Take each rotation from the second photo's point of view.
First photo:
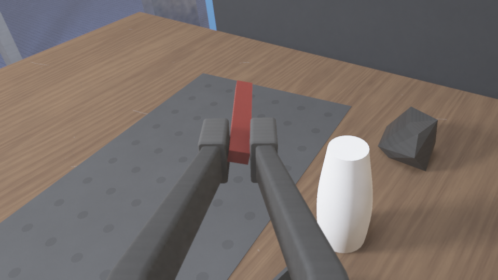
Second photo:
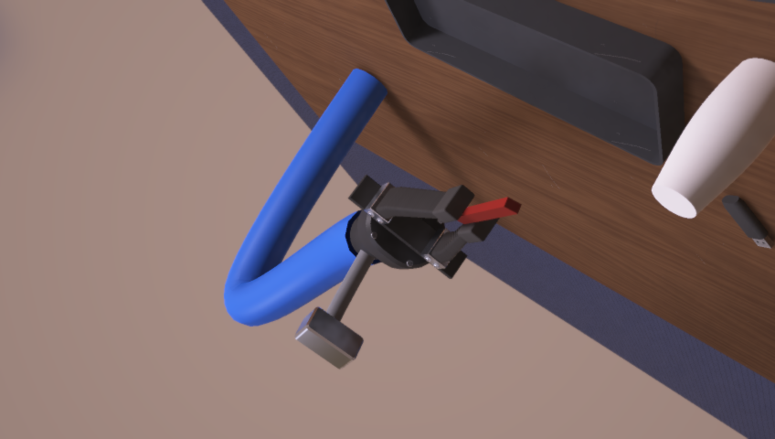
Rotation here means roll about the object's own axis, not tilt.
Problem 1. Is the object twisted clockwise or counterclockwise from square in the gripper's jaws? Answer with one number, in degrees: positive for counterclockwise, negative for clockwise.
12
